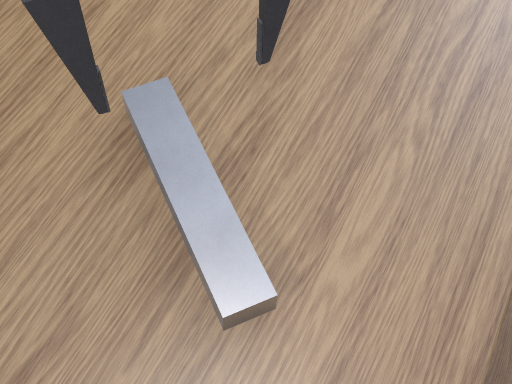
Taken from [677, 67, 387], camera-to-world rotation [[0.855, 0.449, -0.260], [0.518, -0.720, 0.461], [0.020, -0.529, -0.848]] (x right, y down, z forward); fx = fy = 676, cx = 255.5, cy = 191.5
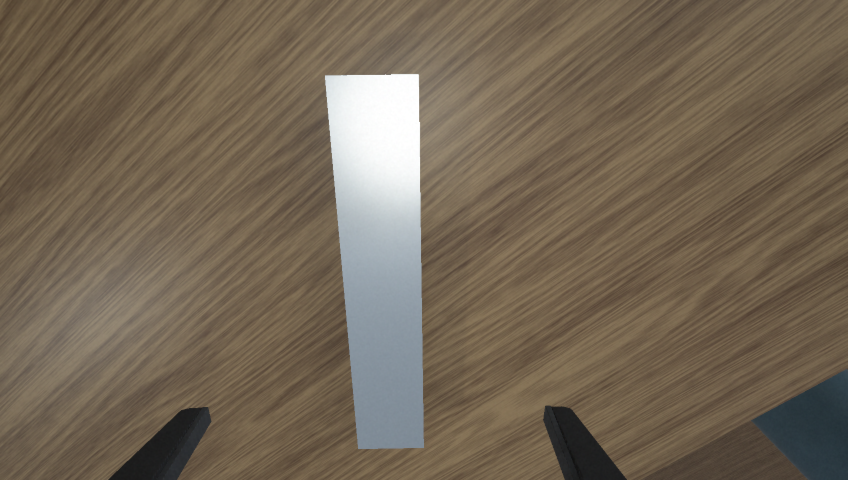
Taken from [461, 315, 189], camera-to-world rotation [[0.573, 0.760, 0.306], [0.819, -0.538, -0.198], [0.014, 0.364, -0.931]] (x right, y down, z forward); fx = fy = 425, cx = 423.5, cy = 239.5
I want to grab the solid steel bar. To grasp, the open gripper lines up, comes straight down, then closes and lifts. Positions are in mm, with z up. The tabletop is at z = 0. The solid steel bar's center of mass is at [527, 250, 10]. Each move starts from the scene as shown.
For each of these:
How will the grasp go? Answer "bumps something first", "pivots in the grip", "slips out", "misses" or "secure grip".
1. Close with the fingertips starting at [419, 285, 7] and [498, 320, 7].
slips out
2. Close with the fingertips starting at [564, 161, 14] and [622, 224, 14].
pivots in the grip
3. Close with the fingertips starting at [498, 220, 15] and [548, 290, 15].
secure grip
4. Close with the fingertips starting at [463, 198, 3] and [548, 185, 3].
misses
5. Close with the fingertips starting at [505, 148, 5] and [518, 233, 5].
bumps something first
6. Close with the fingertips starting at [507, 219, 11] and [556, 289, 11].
secure grip
